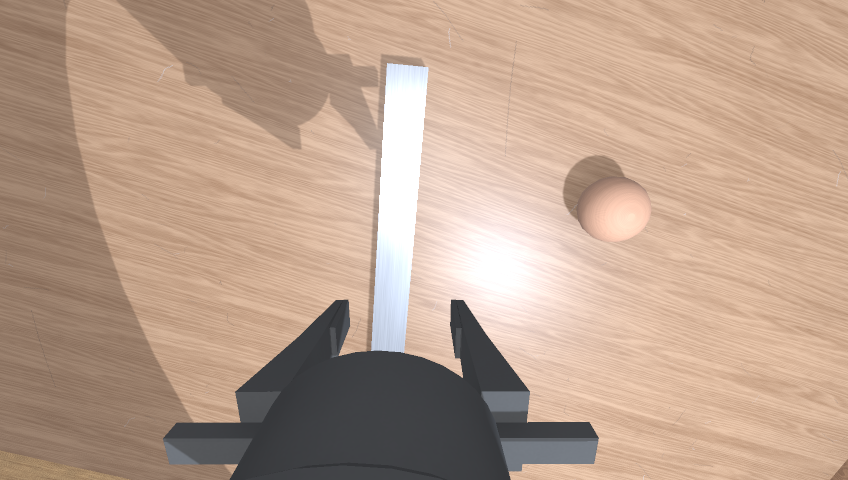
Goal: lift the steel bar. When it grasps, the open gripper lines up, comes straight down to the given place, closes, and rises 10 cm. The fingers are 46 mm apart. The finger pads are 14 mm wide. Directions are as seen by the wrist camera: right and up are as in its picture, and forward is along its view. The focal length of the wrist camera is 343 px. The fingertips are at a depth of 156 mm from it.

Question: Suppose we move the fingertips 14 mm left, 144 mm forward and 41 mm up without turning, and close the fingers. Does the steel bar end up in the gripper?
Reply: Yes.

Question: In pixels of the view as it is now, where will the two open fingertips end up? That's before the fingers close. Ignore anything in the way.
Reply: (369, 231) and (421, 231)

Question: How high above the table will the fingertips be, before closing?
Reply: 5 mm

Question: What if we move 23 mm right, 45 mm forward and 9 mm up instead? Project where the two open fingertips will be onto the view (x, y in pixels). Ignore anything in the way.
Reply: (405, 281) and (483, 281)

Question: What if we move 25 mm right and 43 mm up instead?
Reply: (404, 218) and (505, 219)

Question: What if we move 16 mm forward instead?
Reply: (356, 305) and (447, 305)

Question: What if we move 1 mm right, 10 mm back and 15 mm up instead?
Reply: (346, 282) and (453, 282)

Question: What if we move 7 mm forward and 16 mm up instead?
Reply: (352, 275) and (449, 275)

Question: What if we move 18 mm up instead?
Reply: (350, 272) and (450, 272)

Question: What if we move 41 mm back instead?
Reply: (323, 337) and (459, 337)

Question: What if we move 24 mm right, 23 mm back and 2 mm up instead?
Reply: (398, 319) and (516, 319)
